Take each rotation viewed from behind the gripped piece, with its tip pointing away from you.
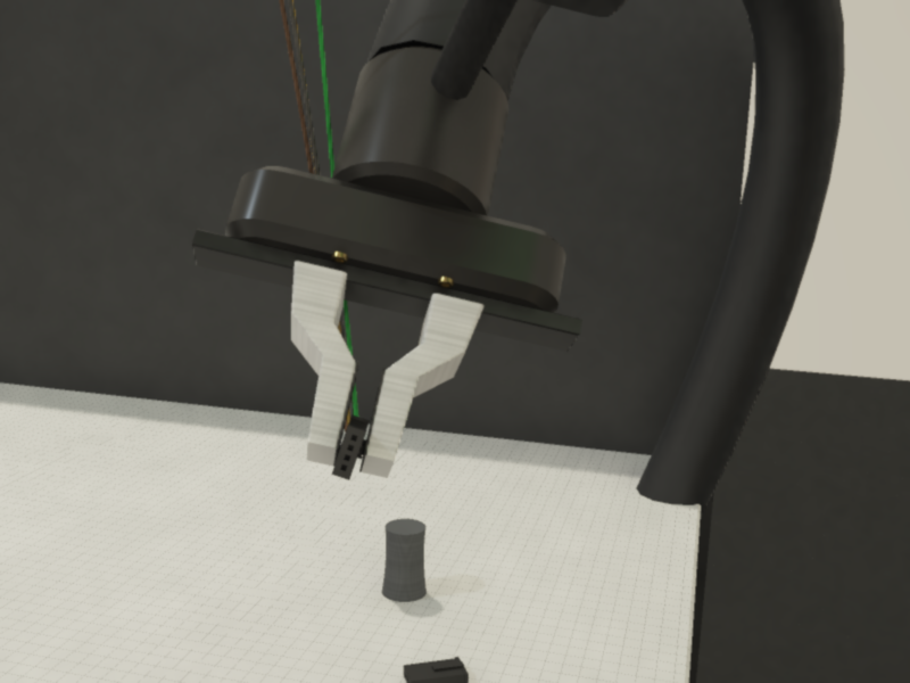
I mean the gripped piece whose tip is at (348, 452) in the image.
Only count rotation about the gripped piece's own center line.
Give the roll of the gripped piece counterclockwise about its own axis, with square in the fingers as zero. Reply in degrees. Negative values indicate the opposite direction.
6
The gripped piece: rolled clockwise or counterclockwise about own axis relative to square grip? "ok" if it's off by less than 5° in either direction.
Counterclockwise
